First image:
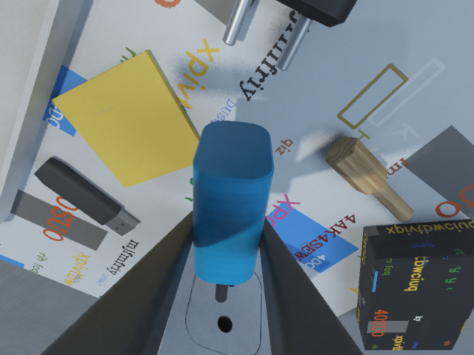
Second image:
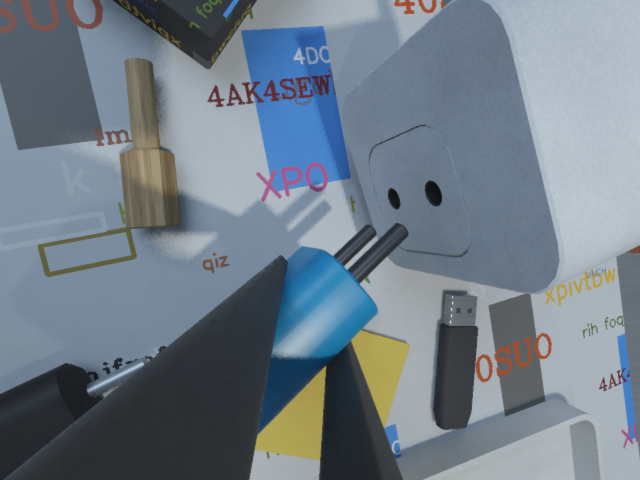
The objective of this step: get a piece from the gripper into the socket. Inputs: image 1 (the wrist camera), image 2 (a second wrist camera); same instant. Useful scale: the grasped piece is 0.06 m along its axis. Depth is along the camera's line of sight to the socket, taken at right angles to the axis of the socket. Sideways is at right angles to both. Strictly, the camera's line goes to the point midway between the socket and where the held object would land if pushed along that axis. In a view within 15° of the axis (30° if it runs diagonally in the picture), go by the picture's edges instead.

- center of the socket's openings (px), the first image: (227, 300)
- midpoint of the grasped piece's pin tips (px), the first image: (223, 276)
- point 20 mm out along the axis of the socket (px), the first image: (252, 275)
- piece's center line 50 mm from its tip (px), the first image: (232, 174)
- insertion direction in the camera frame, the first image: [-0.46, 0.69, 0.56]
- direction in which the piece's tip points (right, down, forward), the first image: [-0.09, 0.81, 0.58]
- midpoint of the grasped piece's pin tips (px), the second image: (386, 228)
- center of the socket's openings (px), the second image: (411, 196)
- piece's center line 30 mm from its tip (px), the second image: (304, 307)
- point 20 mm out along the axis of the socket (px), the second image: (342, 221)
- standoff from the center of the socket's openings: 7.2 mm
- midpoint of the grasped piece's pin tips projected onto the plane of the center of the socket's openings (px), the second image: (408, 220)
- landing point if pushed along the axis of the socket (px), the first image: (215, 284)
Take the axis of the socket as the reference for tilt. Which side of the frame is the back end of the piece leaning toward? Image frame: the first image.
Left
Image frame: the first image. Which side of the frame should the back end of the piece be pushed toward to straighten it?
Right
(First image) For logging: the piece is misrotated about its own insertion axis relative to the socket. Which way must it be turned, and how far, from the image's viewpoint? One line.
clockwise 2 degrees
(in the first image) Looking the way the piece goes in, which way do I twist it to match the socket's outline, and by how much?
Clockwise, 2°
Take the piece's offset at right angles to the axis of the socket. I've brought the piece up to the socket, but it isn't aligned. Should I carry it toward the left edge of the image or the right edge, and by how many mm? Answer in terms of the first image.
The right edge, 7.9 mm
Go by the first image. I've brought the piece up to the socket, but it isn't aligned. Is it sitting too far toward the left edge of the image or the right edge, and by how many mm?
The left edge, 7.9 mm
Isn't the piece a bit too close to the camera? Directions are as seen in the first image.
No
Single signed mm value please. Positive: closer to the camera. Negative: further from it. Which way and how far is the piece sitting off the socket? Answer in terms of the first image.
-0.8
